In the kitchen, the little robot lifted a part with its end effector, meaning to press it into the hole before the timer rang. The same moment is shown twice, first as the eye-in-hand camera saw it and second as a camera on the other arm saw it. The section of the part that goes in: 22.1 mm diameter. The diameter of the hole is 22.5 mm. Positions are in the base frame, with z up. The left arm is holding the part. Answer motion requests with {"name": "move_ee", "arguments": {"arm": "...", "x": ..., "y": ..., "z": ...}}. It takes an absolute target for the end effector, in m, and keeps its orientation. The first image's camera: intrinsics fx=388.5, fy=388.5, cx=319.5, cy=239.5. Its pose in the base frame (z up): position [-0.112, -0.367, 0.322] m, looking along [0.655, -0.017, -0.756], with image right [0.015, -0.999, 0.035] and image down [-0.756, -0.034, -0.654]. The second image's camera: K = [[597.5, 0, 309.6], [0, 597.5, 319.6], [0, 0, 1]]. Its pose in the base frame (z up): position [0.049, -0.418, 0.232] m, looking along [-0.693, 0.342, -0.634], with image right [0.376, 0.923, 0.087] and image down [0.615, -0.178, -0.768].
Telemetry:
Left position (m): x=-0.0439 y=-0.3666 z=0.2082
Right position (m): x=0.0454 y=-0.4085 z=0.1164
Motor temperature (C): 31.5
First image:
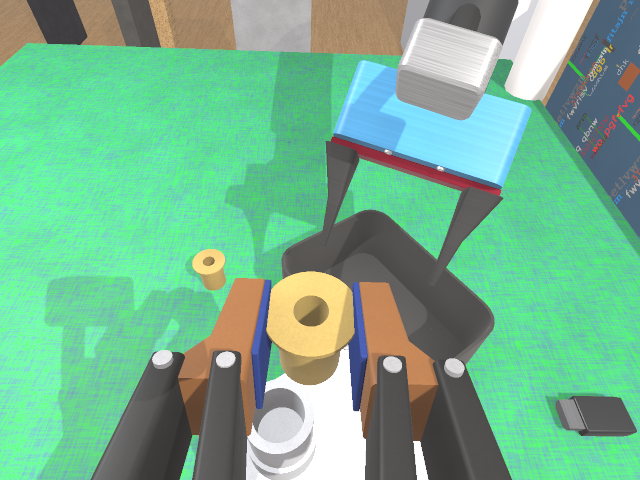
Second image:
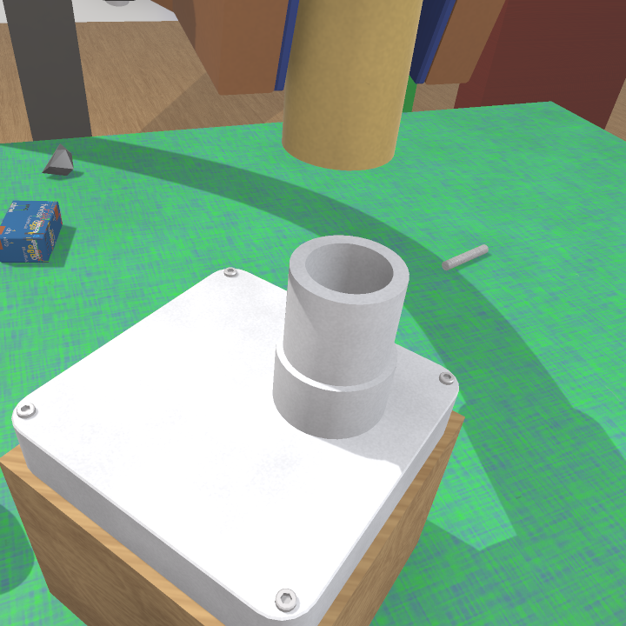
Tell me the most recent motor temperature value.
31.5 C
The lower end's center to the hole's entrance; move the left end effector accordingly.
{"name": "move_ee", "arguments": {"arm": "left", "x": -0.0536, "y": -0.3542, "z": 0.1706}}
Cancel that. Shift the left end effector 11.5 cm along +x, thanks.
{"name": "move_ee", "arguments": {"arm": "left", "x": 0.0711, "y": -0.3666, "z": 0.2082}}
